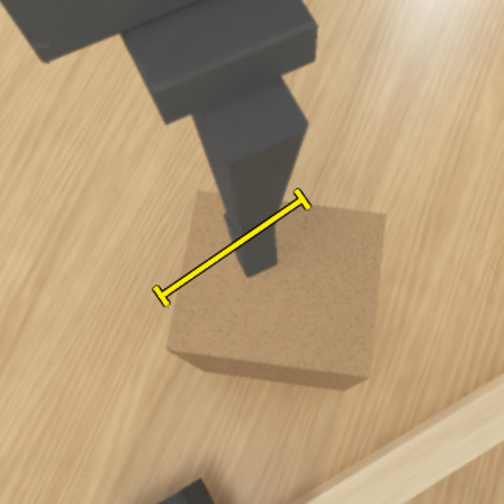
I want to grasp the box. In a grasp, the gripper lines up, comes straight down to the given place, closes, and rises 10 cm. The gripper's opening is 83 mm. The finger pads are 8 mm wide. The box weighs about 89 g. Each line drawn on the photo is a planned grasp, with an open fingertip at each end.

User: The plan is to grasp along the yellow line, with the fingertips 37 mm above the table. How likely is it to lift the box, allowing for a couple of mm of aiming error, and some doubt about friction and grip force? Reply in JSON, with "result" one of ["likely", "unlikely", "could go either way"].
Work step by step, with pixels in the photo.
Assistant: Open fingertips: (161, 296) and (302, 199)
Way in: clear.
The fingers overlap it by 33 mm from their tips.
They meet a corner or a slope.
That's too steep for friction to hold.
Answer: {"result": "unlikely"}
